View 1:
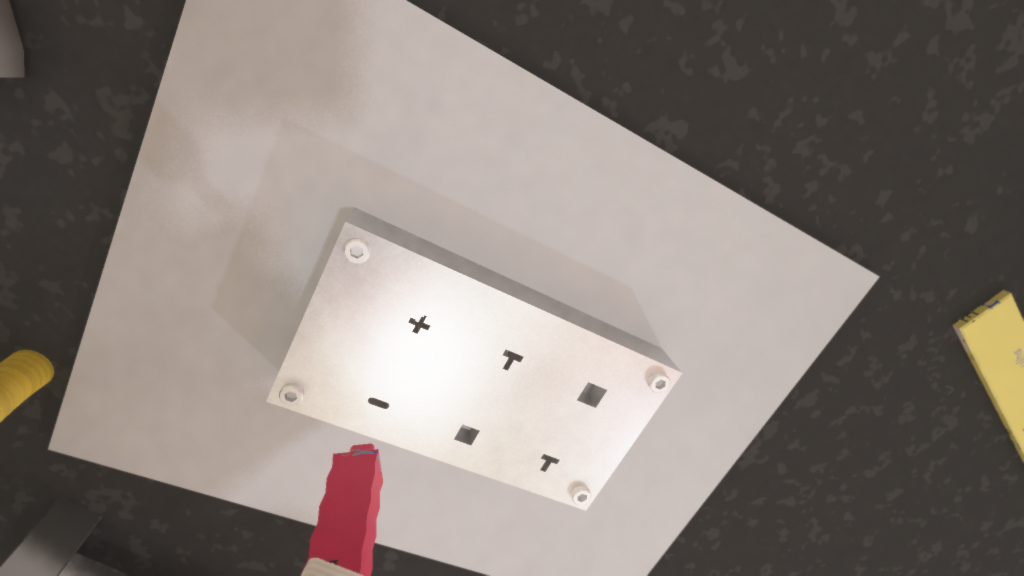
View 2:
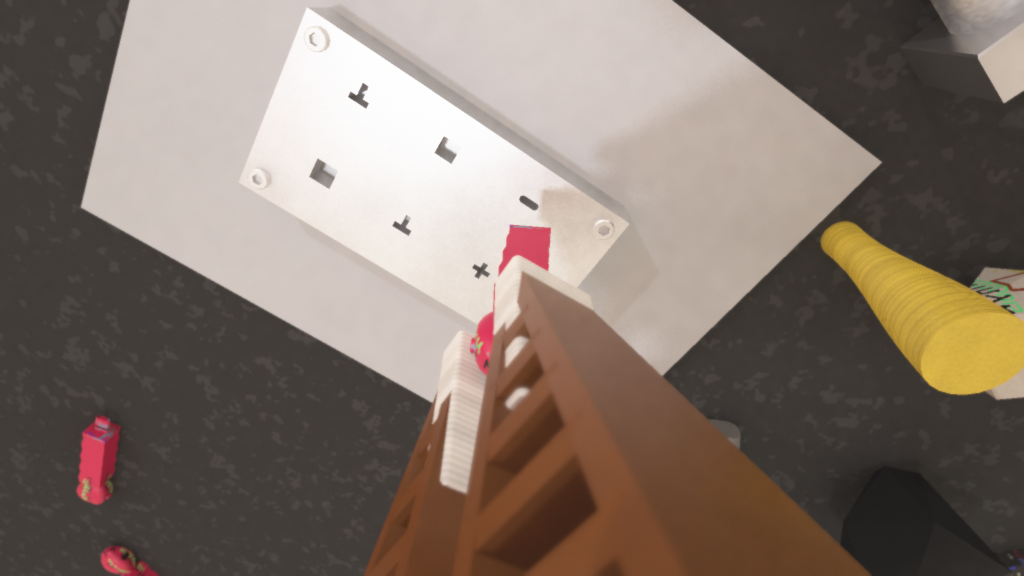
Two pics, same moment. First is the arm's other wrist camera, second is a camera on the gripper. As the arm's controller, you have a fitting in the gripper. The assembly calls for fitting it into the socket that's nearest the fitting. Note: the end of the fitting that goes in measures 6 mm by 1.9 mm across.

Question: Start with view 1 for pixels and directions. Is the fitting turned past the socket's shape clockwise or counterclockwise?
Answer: counterclockwise

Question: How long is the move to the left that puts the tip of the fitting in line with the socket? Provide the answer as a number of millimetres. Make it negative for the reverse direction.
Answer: -2

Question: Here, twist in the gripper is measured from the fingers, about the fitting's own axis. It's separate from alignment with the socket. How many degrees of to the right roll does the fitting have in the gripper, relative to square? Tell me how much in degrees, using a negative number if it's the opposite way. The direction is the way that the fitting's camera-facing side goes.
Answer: -30

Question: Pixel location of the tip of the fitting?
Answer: (362, 447)

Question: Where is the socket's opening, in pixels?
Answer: (378, 403)

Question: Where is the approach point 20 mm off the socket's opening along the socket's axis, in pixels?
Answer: (371, 448)

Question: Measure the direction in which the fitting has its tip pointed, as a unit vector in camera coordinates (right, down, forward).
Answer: [-0.12, -0.37, 0.92]

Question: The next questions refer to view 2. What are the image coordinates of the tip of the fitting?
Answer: (530, 232)

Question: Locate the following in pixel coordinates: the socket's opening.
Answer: (528, 203)

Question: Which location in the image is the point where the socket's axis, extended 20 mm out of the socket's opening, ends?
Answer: (524, 227)

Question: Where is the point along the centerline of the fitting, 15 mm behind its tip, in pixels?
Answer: (527, 256)

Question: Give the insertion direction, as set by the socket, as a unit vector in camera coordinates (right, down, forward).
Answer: [0.11, -0.46, 0.88]

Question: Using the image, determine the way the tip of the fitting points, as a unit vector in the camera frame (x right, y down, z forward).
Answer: [0.11, -0.46, 0.88]

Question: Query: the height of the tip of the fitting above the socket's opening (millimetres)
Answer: 21 mm

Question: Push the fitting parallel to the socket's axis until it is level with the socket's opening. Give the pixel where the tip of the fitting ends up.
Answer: (534, 206)

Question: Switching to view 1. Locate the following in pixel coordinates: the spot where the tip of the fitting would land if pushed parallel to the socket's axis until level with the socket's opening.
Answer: (371, 400)
